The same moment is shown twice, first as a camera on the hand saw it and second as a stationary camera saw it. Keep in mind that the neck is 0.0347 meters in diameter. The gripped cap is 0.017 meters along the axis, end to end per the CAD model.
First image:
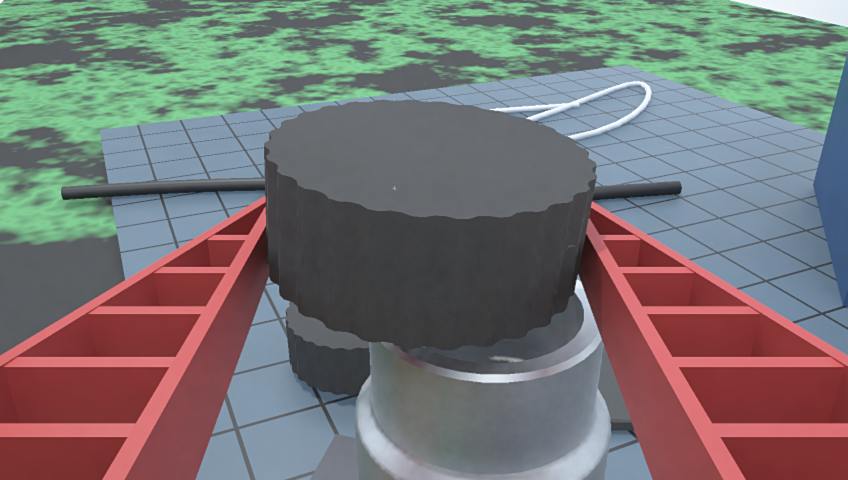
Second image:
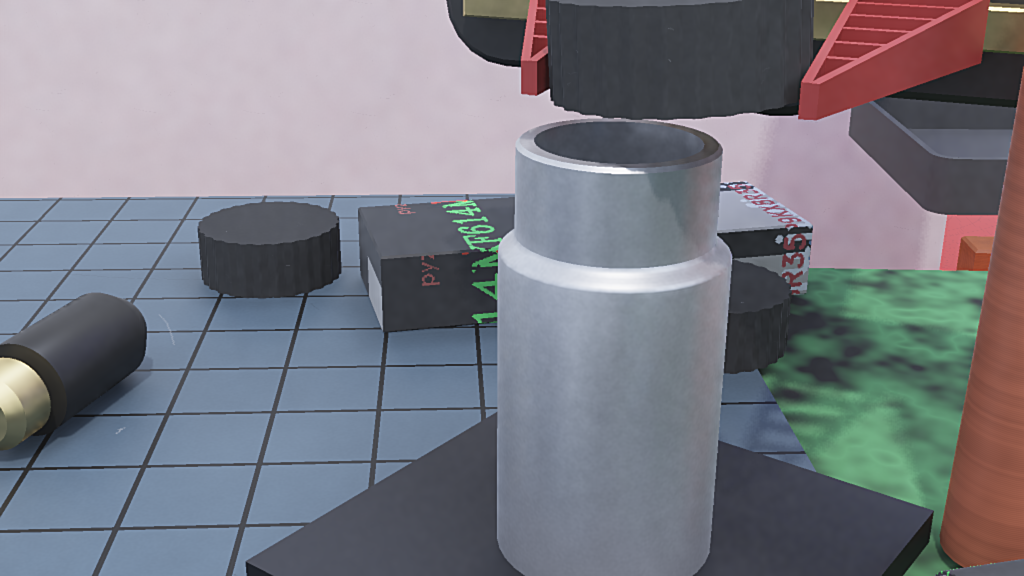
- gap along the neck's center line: 0.009 m
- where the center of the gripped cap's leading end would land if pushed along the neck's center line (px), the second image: (676, 143)
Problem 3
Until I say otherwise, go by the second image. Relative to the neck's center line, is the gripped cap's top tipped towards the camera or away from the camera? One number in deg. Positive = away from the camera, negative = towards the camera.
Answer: 1
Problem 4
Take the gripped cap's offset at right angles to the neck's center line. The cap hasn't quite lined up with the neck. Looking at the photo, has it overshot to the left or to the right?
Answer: It has overshot to the right.
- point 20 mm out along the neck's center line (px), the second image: (623, 20)
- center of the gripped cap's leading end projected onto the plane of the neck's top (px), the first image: (422, 312)
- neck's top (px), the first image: (486, 305)
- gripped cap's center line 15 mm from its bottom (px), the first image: (430, 159)
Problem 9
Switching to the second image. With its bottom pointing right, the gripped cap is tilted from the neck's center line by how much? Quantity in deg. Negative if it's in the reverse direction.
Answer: 4
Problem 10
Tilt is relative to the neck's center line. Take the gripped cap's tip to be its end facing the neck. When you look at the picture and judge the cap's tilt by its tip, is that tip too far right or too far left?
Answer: The tip is too far right.
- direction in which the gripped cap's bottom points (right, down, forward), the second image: [0.06, 0.94, 0.34]
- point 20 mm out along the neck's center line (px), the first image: (491, 178)
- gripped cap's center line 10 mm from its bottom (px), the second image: (678, 30)
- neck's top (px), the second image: (618, 141)
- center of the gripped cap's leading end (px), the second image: (679, 92)
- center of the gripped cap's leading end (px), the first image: (422, 260)
